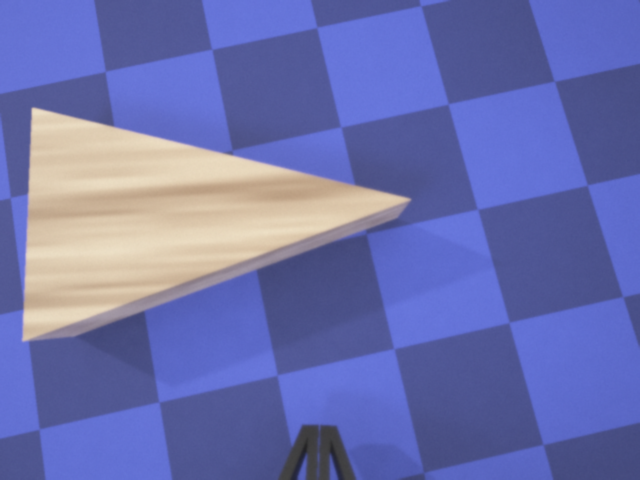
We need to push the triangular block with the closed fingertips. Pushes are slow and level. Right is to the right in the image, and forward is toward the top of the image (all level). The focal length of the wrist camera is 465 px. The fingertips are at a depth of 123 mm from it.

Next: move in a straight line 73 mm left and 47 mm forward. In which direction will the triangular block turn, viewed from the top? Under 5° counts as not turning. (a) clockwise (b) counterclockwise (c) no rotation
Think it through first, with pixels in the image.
The push goes from [319, 431] to [59, 253].
In the image, it goes mostly left.
The center of mass is at [170, 221].
The push's line passes below the center of mass.
Pushing left, below the center of mass, turns it clockwise.
Answer: a

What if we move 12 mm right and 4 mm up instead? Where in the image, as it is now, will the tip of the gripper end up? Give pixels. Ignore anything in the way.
[364, 435]

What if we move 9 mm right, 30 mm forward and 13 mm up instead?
[354, 316]

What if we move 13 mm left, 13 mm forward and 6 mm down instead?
[271, 378]
